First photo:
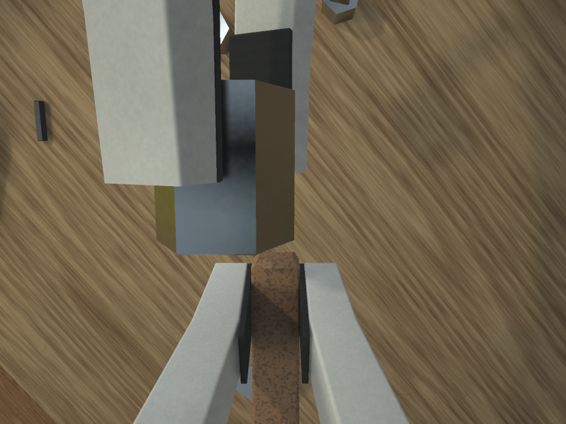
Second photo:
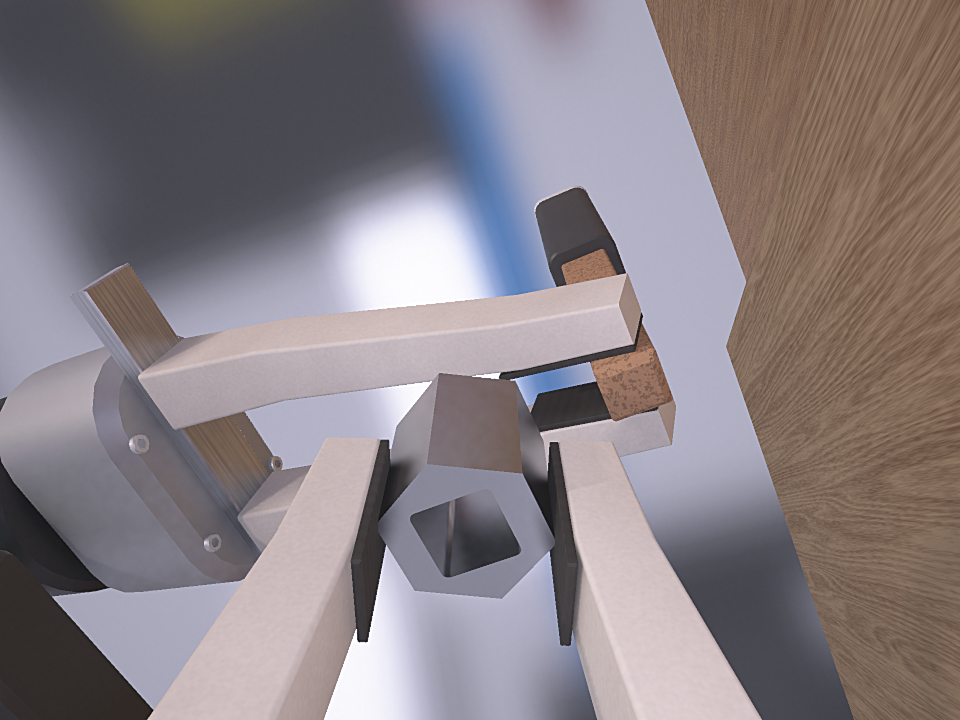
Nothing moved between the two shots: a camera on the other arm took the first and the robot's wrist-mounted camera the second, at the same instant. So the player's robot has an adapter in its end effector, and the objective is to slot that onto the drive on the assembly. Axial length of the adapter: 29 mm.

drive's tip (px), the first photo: (275, 256)
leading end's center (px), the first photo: (225, 241)
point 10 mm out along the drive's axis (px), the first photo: (275, 219)
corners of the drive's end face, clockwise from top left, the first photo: (257, 251), (294, 251), (295, 260), (255, 260)
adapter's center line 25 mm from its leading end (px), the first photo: (223, 111)
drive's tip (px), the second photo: (635, 389)
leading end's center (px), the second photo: (470, 432)
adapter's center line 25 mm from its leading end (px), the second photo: (466, 517)
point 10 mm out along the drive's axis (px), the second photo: (645, 415)
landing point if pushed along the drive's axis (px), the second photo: (471, 405)
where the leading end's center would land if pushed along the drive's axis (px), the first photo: (226, 291)

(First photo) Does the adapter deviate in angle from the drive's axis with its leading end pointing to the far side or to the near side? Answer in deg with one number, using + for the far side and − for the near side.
0

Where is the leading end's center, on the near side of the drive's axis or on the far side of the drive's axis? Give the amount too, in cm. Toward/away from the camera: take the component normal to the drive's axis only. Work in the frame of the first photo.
near side, 3.0 cm

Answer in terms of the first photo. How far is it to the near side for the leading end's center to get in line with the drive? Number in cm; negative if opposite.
-3.0

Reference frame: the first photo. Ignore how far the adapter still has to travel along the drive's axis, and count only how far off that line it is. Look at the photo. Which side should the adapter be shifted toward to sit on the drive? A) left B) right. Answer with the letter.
B

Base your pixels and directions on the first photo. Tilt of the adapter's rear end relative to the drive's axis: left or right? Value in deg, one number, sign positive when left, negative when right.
0

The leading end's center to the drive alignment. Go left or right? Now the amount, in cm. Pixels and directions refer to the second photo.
right, 3.2 cm

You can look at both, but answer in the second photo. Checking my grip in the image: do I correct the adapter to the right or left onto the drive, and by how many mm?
Right, 32 mm
